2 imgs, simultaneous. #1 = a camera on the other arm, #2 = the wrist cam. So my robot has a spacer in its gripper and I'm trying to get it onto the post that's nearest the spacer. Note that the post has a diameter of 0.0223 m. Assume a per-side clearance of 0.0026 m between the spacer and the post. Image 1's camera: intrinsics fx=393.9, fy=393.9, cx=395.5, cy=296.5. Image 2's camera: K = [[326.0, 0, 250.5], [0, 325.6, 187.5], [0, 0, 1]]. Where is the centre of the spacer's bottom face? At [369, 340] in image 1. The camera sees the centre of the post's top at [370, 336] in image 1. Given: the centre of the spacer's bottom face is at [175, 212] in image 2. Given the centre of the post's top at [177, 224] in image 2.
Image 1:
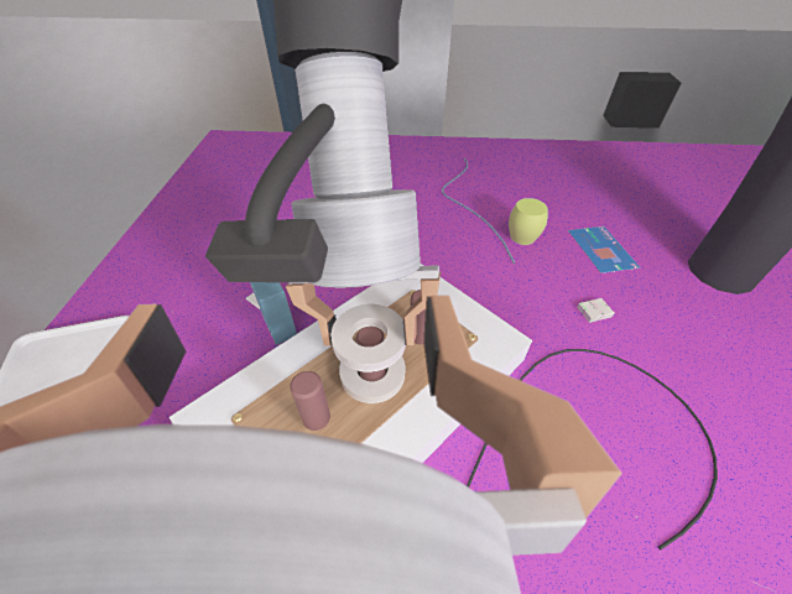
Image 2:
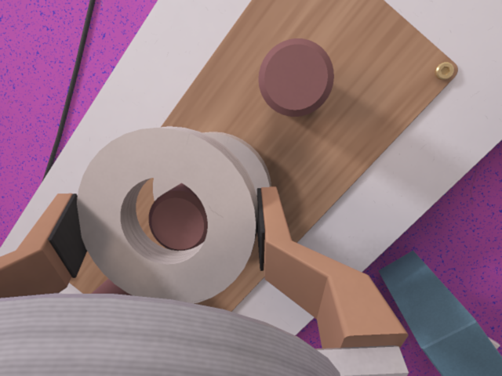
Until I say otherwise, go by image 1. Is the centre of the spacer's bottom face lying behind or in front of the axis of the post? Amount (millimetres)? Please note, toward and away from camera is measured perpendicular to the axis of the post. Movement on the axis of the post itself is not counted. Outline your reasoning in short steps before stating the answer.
Image 1: leading end at [369, 340], post at [370, 336]
Image 2: leading end at [175, 212], post at [177, 224]
Let g be the gap along the axis, d the offset away from image 1's camera, and s the offset to the right in image 1
s ≈ -0.5 mm
In image 1 it looks -3.3 mm out along the axis: 0.6 g + 0.8 d = -3.3
In image 2 it looks -3.4 mm across the axis (down is positive): 0.86 d - 0.5 s = -3.4
Solving: g = 0.2 mm, d = -4.2 mm
So: in front, 4.2 mm
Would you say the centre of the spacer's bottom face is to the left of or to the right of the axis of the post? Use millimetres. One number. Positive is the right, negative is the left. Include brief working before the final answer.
Leading end at [369, 340], post at [370, 336]
Gap along the axis ≈ 0.2 mm
Pushed straight on, it lands at [369, 340]
Its miss has a component of 0.7 px to the left
Scale that way ≈ 1.3 px/mm
Offset = 0.7 / 1.3 = 0.5 mm
So: -0.5
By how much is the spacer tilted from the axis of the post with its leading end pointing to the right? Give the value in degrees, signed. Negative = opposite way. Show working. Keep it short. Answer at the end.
Leading end at [369, 340]
10 mm back along its center line: [369, 332]
If it were straight, that would be at [369, 332]
The difference has a component of 0.0 px to the right
At about 1.34 px/mm, that's 0.0 / 1.34 = 0.0 mm
Its tail end leans asin(0.0 / 10) = 0° that way
So: 0
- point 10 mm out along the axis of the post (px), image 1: [369, 328]
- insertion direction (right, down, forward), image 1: [0.00, 0.68, 0.74]
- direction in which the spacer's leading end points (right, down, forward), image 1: [0.00, 0.68, 0.74]
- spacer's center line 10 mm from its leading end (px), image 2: [163, 221]
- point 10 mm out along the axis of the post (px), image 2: [166, 234]
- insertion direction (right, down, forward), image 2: [0.12, -0.21, 0.97]
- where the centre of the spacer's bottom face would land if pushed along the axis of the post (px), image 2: [175, 212]
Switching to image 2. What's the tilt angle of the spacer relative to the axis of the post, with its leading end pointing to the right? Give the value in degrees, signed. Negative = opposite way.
0
